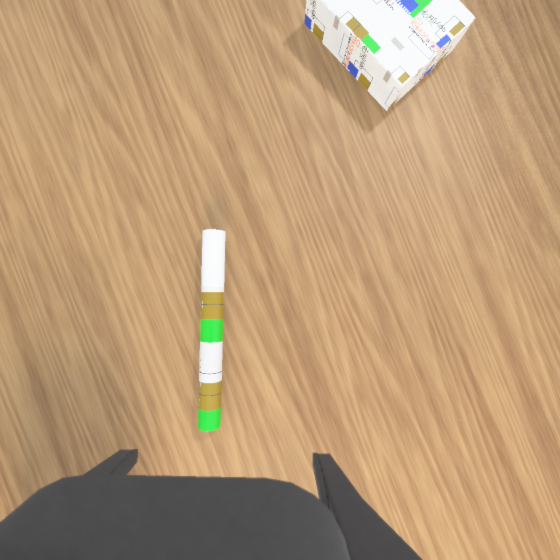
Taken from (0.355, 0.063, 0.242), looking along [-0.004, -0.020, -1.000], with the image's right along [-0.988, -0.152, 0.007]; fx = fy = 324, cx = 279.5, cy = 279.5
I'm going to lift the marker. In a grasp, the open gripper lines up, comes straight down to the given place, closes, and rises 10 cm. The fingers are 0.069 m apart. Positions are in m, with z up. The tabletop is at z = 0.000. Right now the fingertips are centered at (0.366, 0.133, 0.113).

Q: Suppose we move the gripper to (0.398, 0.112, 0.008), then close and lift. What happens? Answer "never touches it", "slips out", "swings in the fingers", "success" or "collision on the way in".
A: success

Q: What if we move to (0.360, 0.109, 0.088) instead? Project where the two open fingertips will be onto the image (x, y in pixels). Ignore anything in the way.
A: (180, 378) and (326, 381)

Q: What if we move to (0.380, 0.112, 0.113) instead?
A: (110, 398) and (284, 402)

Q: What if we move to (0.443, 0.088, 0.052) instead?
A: (64, 304) and (182, 307)

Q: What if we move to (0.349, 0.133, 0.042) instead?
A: (214, 399) and (326, 401)
